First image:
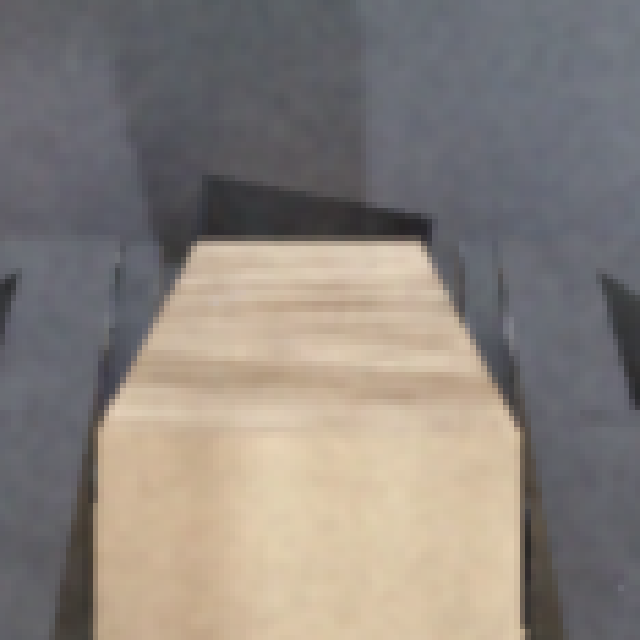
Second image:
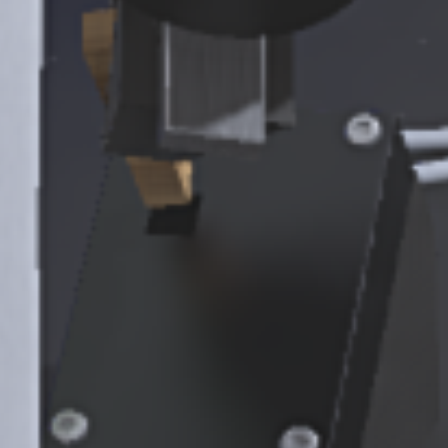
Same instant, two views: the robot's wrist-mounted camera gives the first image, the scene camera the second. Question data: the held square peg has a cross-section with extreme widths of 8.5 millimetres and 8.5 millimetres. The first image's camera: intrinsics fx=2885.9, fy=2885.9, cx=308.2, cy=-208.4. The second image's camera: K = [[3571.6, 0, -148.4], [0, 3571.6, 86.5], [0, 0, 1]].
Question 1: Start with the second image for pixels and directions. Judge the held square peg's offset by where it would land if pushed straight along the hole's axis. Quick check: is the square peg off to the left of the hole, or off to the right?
It's off to the right.

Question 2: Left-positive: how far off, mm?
-1.0 mm

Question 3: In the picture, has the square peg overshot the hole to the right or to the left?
It has overshot to the right.

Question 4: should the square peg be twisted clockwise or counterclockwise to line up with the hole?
clockwise
